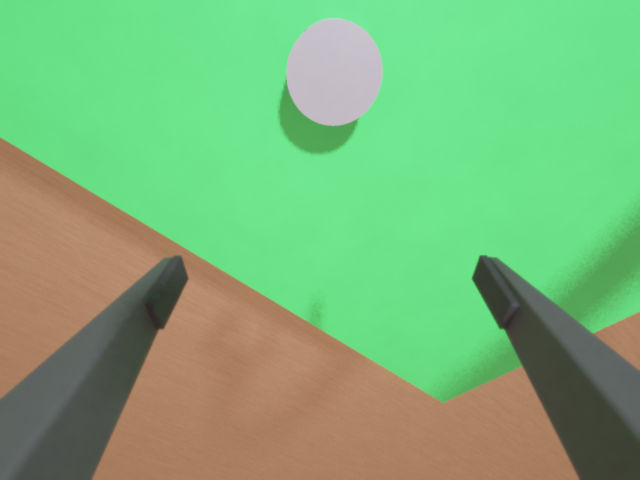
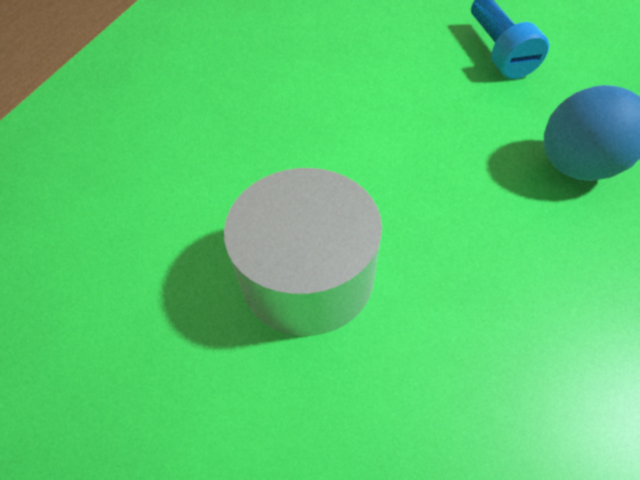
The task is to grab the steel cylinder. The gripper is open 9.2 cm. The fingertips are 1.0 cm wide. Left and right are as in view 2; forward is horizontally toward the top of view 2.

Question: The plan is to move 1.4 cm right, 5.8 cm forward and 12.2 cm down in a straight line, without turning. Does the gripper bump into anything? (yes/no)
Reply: no
